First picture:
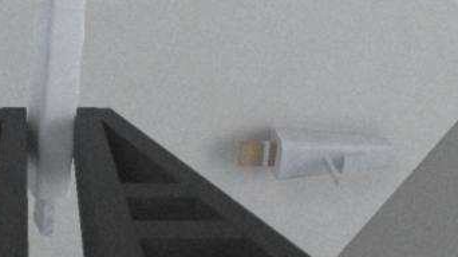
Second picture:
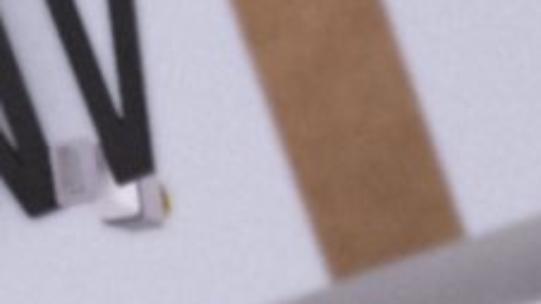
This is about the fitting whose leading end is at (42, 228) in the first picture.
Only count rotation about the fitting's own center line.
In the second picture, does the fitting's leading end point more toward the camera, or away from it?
Toward
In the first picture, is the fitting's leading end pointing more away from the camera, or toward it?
Away
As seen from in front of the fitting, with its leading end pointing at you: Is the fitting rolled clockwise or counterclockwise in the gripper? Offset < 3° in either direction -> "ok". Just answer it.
Clockwise
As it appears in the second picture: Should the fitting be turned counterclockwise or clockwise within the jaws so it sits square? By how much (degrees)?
13.0° counterclockwise
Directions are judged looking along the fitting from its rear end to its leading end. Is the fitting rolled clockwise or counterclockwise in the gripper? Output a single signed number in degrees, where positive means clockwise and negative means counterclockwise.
-13.0
